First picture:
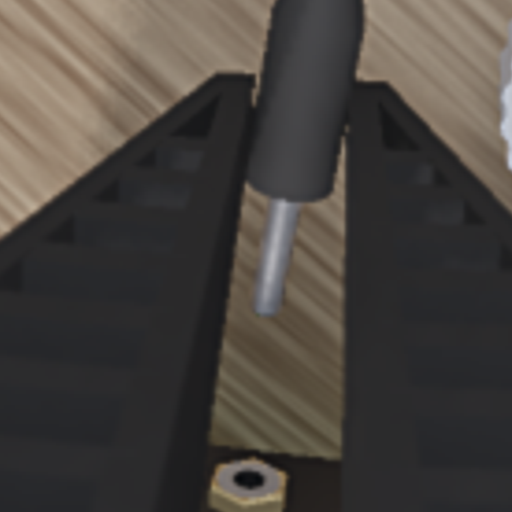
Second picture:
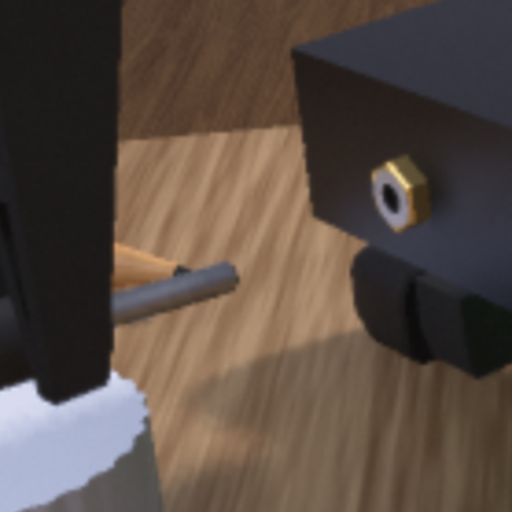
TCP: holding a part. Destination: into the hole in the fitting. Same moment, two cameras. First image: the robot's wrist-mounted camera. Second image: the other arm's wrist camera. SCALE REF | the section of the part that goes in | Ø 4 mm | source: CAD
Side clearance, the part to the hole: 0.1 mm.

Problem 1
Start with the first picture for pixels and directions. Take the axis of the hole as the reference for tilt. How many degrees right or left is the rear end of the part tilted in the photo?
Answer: 6° right.

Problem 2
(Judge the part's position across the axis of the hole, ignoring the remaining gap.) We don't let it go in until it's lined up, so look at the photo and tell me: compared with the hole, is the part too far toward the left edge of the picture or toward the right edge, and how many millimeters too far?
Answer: Toward the right edge, 1 mm

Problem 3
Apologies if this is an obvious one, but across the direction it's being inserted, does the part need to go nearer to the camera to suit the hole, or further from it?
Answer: nearer

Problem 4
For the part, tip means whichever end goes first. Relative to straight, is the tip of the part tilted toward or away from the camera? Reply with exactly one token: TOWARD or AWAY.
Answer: AWAY

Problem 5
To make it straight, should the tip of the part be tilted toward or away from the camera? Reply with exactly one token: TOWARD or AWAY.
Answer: TOWARD

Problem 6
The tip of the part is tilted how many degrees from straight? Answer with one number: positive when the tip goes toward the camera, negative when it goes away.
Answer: -3°
